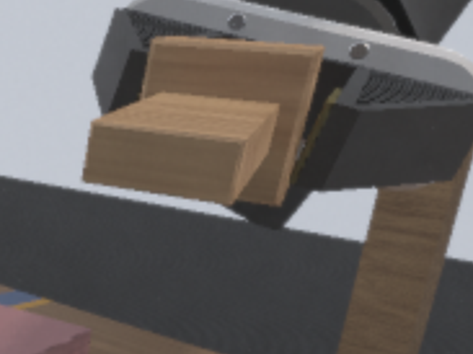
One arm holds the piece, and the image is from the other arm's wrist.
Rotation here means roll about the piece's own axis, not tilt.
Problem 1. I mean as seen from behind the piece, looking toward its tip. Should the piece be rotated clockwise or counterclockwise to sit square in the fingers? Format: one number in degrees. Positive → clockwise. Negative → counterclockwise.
-10

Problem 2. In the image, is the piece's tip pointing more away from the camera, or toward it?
Toward

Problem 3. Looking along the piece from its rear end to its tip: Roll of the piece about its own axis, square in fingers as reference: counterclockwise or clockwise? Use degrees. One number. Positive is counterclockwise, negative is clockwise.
-10
